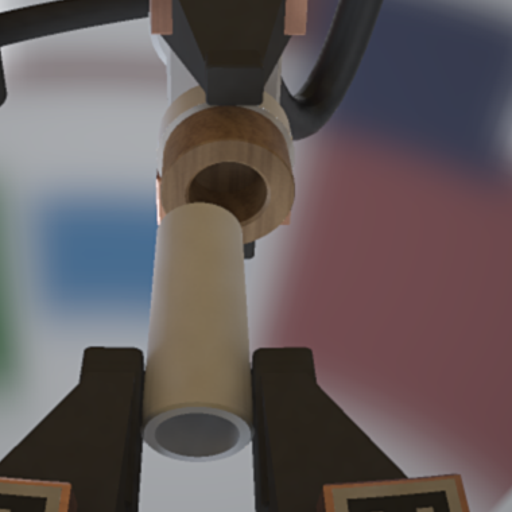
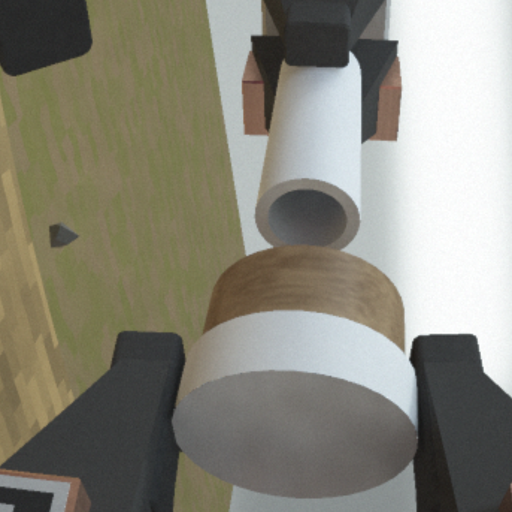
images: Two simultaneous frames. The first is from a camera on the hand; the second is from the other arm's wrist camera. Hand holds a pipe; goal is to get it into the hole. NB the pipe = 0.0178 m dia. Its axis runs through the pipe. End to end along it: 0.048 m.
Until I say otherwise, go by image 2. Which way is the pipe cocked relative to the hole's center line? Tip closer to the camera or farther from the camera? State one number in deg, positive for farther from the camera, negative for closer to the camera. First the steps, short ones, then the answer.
Tip at (307, 219)
30 mm back along its center line: (316, 119)
If it were straight, that would be at (317, 120)
The difference has a component of 0.6 px closer to the camera
At about 4.16 px/mm, that's 0.6 / 4.16 = 0.1 mm
Its rear end leans asin(0.1 / 30) = 0° that way
Answer: 0
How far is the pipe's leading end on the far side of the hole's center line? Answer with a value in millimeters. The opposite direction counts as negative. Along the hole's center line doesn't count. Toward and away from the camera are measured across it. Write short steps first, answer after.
Image 2: tip at (307, 219), hole at (306, 313)
Image 1: tip at (199, 236), hole at (227, 196)
Let g be the gap along the axis, d the offset away from image 2's camera, and s the offset to the right in image 2
s ≈ -1.5 mm
In image 2 it looks 15.6 mm out along the axis: 0.75 g - 0.66 d - 0.01 s = 15.6
In image 1 it looks -6.3 mm across the axis (right is positive): 1.0 d - 0.01 s = -6.3
Solving: g = 15.2 mm, d = -6.3 mm
Answer: -6.3
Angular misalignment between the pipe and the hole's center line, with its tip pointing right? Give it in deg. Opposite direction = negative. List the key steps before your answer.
Tip at (307, 219)
30 mm back along its center line: (316, 119)
If it were straight, that would be at (317, 120)
The difference has a component of 1.0 px left
At about 4.99 px/mm, that's 1.0 / 4.99 = 0.2 mm
Its rear end leans asin(0.2 / 30) = 0° that way
Answer: 0
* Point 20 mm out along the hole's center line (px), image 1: (231, 256)
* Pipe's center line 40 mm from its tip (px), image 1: (197, 395)
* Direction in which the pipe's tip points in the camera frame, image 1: [0.03, -0.60, 0.80]
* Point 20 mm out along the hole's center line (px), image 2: (315, 229)
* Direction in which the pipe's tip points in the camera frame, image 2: [-0.11, 0.60, -0.80]
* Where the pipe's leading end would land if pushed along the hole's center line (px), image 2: (300, 285)
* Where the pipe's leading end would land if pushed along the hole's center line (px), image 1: (199, 192)
